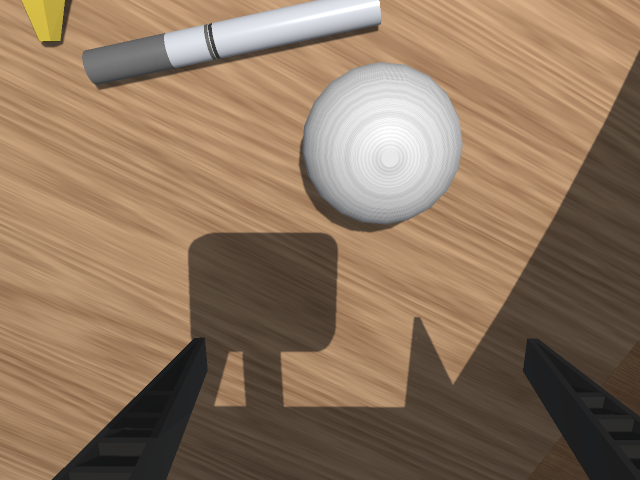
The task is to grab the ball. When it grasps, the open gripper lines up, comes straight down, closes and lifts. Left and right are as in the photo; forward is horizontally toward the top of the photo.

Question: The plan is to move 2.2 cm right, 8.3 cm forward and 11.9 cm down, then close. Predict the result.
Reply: The fingers miss it, and close on air.

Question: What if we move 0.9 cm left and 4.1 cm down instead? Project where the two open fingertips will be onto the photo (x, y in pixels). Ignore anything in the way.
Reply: [206, 291] and [455, 292]

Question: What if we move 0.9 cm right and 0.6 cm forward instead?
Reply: [238, 335] and [561, 335]

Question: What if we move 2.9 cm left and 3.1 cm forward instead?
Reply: [83, 242] and [423, 242]
